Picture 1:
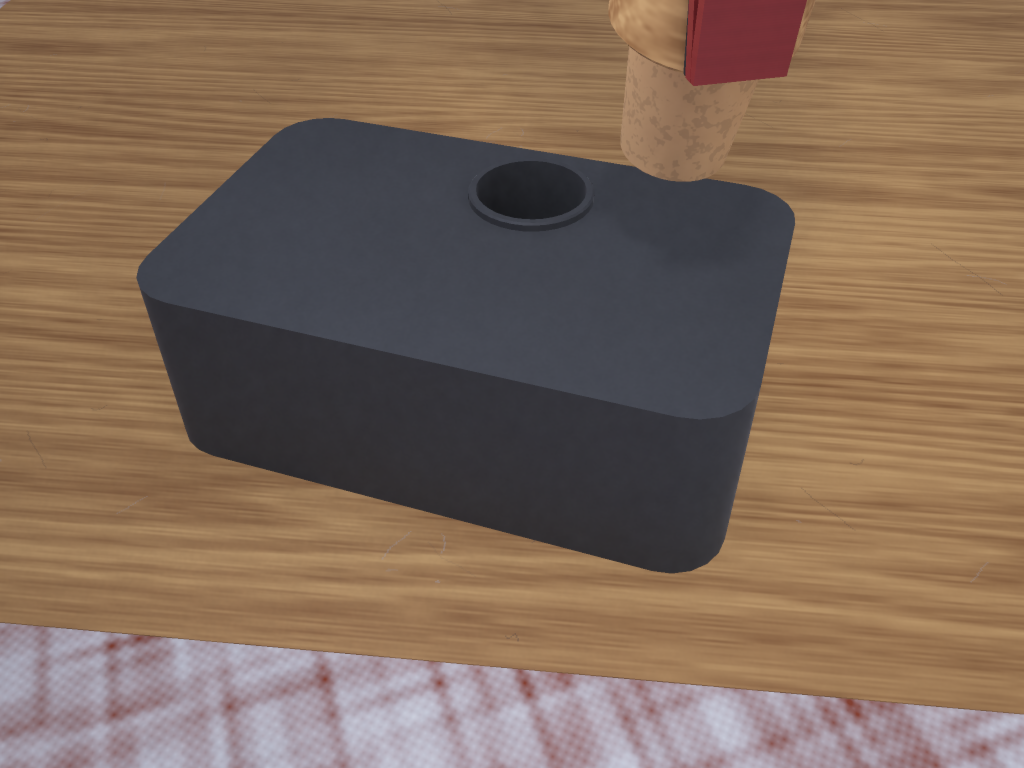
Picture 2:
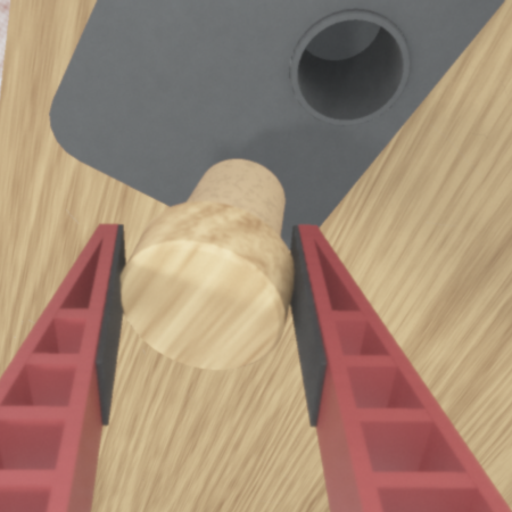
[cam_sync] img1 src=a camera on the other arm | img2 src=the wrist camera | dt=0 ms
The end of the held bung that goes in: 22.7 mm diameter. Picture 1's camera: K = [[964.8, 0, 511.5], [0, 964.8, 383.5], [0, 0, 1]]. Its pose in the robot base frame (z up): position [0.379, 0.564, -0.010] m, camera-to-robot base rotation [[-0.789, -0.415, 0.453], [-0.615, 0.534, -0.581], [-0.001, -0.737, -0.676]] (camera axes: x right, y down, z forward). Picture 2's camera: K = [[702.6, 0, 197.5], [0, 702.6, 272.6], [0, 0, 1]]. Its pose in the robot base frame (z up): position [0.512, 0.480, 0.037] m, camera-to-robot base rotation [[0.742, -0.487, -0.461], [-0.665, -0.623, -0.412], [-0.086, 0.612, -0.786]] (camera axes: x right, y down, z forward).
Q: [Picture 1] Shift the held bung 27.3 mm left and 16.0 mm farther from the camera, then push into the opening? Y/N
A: No. Tilt the held bung's back end 5 deg left and 8 deg farther from the camera, pivoting on its leading end. Then make that move, and guide it straight in.
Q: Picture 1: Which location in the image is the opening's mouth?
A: [531, 188]
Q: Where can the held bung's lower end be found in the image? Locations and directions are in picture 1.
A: [673, 146]
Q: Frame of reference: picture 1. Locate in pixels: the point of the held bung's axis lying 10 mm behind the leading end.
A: [684, 100]
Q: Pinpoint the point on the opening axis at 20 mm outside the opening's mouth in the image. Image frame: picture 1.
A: [532, 100]
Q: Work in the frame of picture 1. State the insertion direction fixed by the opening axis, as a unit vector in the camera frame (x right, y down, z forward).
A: [0.00, 0.74, 0.68]
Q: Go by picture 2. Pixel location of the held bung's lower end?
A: [241, 197]
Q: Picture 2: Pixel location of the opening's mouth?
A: [349, 72]
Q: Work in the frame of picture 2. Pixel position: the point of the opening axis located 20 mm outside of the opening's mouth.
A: [358, 110]
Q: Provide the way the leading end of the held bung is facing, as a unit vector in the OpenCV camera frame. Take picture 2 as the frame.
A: [0.25, -0.63, 0.74]
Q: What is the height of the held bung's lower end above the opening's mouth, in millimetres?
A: 20.0 mm
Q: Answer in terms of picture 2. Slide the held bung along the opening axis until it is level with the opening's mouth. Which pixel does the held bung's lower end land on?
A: [244, 154]
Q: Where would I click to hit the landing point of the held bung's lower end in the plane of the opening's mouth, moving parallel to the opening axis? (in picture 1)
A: [661, 238]
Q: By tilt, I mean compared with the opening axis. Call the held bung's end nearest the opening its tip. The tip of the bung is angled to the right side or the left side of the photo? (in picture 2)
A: It is angled to the right side.
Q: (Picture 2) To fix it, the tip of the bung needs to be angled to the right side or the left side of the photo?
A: It needs to be angled to the left side.
